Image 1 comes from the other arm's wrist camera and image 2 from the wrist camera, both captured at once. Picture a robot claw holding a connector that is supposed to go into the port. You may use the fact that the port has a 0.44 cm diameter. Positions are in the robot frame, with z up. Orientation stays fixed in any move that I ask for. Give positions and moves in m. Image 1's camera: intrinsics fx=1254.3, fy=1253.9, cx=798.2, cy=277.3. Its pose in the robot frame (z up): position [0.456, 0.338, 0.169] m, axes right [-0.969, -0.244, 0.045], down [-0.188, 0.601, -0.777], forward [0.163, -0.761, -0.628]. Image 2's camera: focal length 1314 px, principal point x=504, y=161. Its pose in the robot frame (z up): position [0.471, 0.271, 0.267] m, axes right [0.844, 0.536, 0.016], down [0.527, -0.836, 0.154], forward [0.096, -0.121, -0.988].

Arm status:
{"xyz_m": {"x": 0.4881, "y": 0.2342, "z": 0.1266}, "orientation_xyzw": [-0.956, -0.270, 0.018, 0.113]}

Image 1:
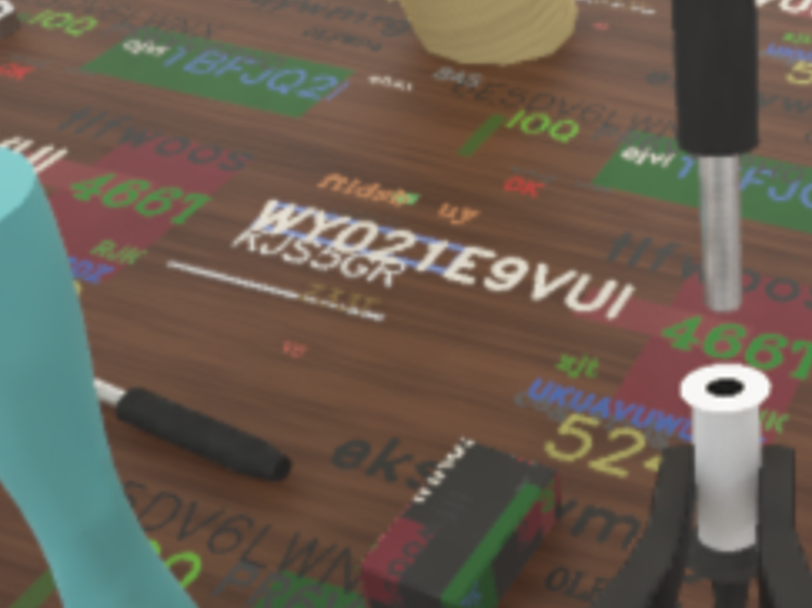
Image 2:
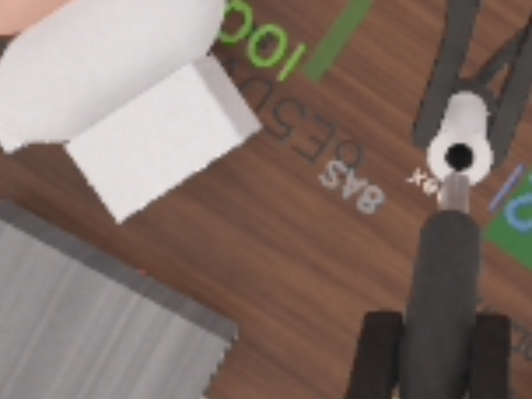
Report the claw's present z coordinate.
0.1266 m

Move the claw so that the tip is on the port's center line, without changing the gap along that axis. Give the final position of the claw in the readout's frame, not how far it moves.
{"x": 0.4881, "y": 0.2342, "z": 0.1266}

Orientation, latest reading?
[-0.956, -0.270, 0.018, 0.113]
